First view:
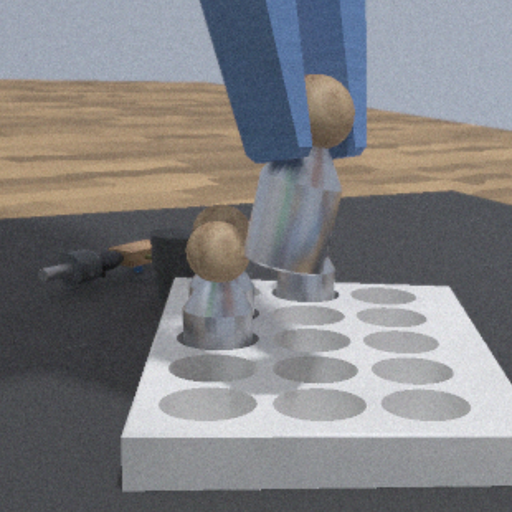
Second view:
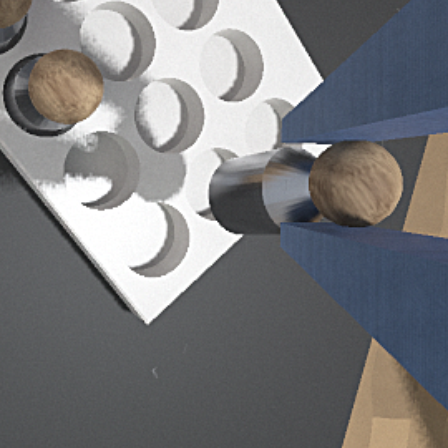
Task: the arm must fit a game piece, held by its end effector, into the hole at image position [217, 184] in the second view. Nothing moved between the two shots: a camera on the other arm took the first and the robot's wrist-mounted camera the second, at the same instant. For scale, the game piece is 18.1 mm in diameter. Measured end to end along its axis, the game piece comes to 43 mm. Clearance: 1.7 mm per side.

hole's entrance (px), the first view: [320, 404]
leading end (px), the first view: [283, 264]
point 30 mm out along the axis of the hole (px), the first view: [324, 278]
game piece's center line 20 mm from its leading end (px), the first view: [302, 177]
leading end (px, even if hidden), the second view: [239, 196]
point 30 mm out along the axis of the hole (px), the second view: [275, 192]
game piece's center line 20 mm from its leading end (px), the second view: [298, 189]
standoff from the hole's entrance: 31 mm
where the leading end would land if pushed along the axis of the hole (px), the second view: [183, 186]
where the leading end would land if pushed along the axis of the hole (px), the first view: [280, 394]
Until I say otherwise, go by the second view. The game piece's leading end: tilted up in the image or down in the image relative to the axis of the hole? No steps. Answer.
down
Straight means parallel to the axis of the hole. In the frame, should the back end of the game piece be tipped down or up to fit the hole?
down
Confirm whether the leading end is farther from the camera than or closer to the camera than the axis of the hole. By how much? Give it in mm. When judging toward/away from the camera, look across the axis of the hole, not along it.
11 mm closer
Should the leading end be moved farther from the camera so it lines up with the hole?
yes
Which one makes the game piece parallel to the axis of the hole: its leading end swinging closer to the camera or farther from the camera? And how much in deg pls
6° farther
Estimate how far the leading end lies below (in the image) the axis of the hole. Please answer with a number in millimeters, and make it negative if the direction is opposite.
2
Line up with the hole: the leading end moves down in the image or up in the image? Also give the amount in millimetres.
2 mm up
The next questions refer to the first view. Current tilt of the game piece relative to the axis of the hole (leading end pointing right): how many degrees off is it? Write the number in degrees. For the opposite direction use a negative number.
-11
